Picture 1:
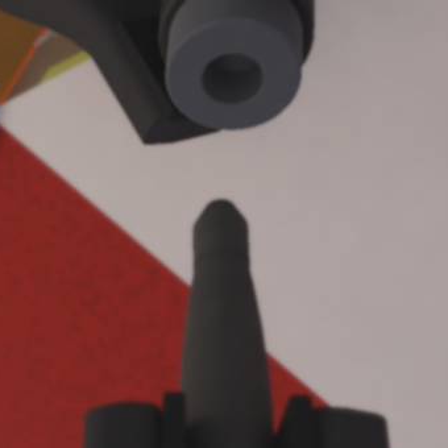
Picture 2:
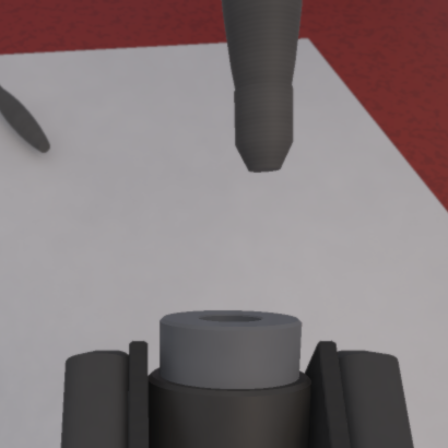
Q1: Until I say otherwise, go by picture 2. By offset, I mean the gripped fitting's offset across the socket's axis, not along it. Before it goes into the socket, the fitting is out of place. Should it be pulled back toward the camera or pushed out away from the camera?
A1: Pulled back
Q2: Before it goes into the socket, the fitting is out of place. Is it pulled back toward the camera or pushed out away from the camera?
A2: Pushed out
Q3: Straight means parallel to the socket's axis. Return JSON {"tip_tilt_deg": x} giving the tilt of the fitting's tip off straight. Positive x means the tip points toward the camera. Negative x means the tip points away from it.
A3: {"tip_tilt_deg": 3.0}
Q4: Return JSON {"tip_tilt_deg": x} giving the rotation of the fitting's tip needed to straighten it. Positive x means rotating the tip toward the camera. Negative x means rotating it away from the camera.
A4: {"tip_tilt_deg": -3.0}
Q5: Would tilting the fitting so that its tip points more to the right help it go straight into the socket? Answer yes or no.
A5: no
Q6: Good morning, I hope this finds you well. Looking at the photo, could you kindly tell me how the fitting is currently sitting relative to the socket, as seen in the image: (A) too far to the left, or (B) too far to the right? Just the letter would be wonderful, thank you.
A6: B
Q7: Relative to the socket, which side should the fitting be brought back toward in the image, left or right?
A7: Left
